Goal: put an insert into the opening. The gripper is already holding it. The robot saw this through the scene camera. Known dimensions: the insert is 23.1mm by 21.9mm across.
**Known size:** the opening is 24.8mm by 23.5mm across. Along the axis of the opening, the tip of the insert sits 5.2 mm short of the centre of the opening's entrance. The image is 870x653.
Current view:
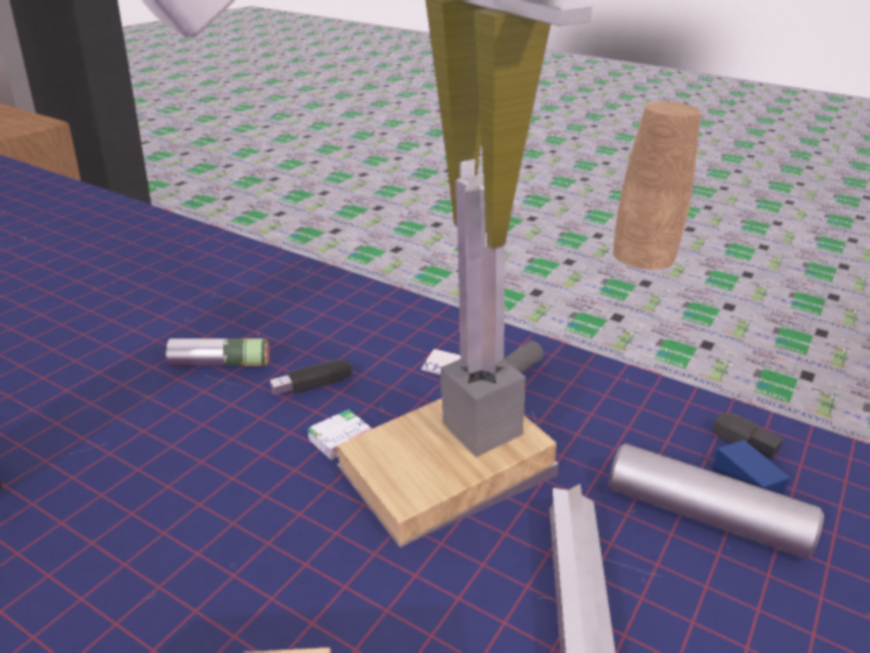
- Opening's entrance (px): [482, 371]
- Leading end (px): [481, 364]
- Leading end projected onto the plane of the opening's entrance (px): [482, 371]
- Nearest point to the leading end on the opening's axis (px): [482, 364]
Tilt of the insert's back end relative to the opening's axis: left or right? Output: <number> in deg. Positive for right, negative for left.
0
